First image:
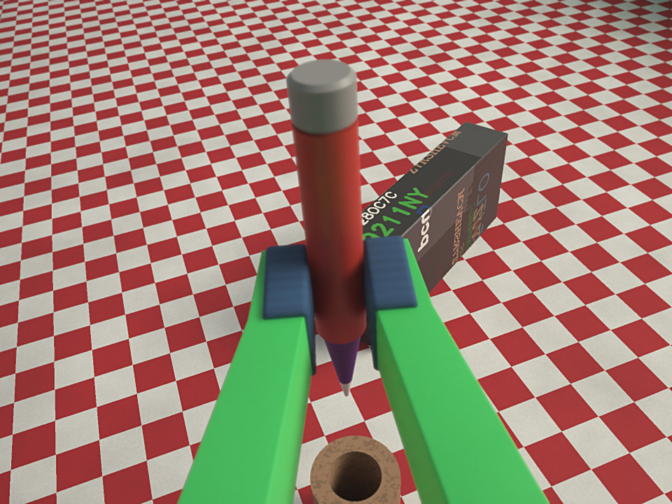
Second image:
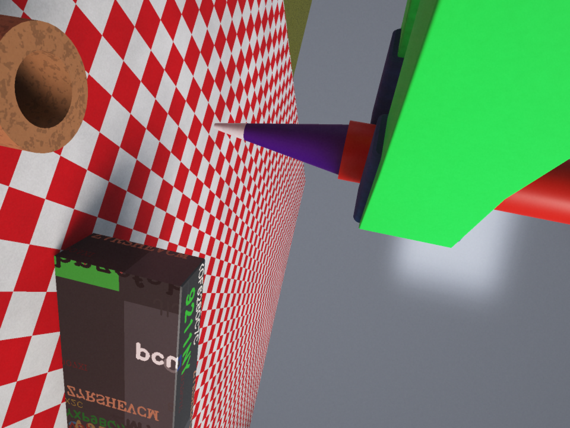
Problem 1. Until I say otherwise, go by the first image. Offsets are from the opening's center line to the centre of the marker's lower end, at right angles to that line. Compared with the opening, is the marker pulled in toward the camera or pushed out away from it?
Pushed out
